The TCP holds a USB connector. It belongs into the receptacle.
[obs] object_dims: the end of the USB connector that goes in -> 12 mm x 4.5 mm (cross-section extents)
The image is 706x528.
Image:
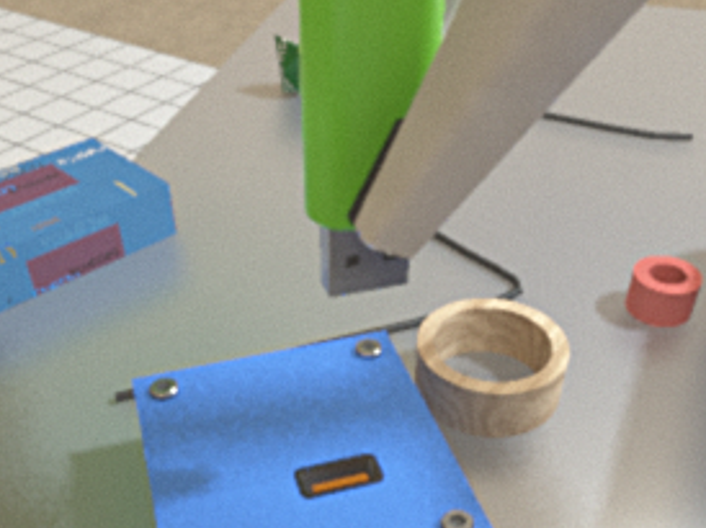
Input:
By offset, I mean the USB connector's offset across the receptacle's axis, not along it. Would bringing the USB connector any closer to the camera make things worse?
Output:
No
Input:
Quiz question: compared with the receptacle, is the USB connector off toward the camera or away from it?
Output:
Away from it
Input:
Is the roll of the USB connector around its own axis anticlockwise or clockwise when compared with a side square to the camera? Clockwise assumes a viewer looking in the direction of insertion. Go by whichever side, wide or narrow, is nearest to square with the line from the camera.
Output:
Anticlockwise
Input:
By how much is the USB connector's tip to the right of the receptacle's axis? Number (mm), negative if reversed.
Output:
4.2
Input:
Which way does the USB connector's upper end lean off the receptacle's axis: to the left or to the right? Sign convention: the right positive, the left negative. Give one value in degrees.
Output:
1
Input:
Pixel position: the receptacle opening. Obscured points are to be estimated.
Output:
(338, 475)
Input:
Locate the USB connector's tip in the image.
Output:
(364, 283)
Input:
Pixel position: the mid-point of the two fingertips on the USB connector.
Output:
(355, 206)
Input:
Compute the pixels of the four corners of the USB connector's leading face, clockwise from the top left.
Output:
(320, 282), (397, 268), (408, 285), (329, 299)
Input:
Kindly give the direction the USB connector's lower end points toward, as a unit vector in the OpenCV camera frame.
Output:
[-0.03, 0.74, 0.67]
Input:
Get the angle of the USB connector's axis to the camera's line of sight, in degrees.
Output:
56°
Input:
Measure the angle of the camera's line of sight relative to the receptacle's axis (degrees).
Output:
42°
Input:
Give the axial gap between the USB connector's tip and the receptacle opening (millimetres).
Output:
37.3 mm
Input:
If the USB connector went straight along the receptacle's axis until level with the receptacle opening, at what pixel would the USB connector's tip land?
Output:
(363, 461)
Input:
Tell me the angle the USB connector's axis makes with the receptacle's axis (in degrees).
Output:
1°
